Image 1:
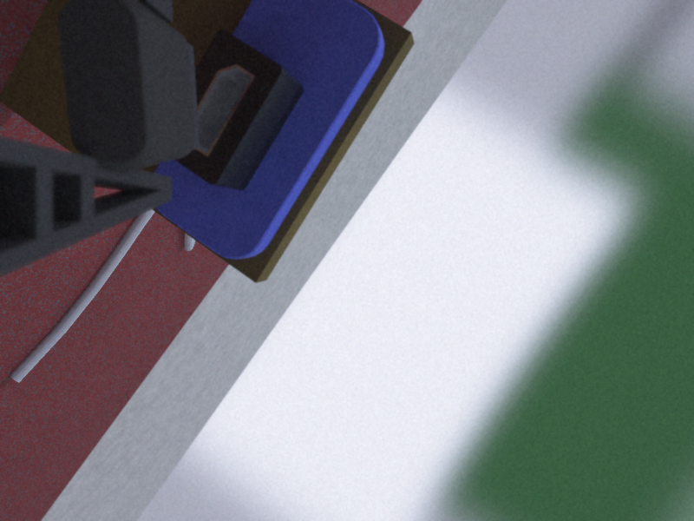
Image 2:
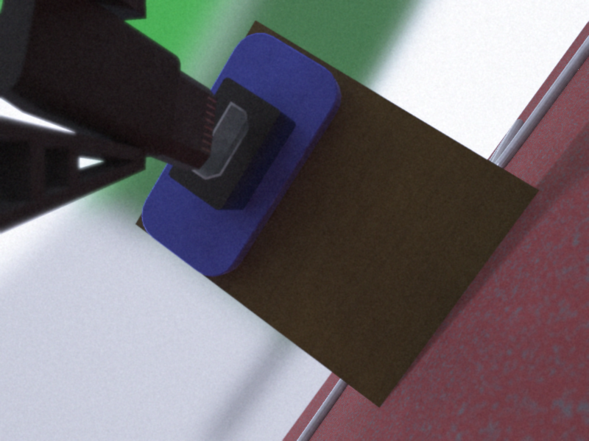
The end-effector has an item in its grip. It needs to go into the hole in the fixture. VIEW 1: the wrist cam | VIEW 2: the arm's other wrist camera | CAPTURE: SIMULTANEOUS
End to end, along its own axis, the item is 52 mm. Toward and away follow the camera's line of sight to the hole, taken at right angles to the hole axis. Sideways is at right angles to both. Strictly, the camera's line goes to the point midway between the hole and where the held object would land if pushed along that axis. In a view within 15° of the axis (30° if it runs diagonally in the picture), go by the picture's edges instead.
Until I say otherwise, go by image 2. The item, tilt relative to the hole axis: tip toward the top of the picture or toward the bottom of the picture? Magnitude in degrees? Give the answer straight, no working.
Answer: down, 5°

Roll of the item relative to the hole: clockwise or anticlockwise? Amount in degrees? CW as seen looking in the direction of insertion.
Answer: anticlockwise, 33°

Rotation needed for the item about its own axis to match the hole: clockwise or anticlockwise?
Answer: clockwise

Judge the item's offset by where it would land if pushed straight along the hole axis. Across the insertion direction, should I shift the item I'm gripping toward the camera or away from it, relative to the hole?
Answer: I should shift it away from the camera.

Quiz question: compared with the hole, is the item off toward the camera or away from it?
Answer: Toward it

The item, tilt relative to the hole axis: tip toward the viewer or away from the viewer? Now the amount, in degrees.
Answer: toward, 19°
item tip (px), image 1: (179,98)
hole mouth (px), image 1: (216,107)
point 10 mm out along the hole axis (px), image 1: (199,98)
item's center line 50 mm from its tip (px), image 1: (108,83)
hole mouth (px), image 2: (222,144)
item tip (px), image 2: (202,129)
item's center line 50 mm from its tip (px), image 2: (25,38)
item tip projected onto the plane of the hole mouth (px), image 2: (227,138)
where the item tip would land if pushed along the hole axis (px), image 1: (211,114)

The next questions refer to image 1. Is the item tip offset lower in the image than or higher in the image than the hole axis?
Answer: lower

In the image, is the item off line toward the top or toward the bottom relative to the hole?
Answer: Toward the bottom
